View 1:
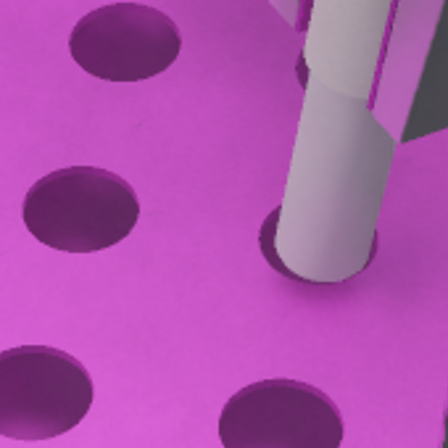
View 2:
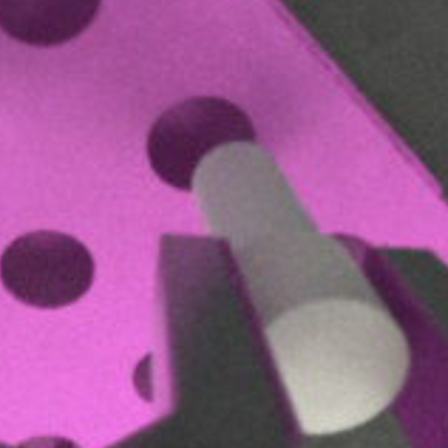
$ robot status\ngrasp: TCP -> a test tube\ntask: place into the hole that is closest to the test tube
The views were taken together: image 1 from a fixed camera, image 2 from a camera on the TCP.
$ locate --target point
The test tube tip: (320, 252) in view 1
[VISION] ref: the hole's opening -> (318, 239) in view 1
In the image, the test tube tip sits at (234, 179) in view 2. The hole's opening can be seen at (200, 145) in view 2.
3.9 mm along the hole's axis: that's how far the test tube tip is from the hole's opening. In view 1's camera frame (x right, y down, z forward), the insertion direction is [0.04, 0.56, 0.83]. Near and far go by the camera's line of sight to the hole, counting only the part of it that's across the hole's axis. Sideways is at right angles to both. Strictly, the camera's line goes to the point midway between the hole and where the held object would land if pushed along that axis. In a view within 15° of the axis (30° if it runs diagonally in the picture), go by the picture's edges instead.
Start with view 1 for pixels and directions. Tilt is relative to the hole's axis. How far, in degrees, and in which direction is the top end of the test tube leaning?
6.2° to the right

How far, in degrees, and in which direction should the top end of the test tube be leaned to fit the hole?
6.2° to the left

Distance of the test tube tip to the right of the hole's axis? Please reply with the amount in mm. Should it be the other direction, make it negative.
0.4

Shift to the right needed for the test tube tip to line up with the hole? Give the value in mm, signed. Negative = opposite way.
-0.4

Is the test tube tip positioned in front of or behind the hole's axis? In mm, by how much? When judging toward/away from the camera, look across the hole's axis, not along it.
In front, 5.6 mm

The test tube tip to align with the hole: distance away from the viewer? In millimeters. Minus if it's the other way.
5.6

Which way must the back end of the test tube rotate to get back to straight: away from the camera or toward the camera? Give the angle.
Toward the camera, 4.5°

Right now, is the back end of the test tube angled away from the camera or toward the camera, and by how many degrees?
Away from the camera, 4.5 degrees

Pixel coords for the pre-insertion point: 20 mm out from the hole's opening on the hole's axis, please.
(326, 128)

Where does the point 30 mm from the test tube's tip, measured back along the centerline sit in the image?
(362, 68)

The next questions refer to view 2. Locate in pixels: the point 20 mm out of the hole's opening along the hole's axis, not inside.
(220, 220)

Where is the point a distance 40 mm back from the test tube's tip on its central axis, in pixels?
(308, 333)

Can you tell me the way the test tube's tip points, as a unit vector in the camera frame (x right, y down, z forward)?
[0.03, -0.43, 0.90]

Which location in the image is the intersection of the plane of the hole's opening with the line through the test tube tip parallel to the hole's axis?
(230, 166)

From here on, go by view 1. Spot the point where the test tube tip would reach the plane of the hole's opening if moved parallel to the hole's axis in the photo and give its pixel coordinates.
(319, 272)

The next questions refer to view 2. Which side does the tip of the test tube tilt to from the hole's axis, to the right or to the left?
Left

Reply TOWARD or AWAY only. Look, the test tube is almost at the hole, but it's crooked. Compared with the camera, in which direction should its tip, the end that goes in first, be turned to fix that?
TOWARD

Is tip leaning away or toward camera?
away
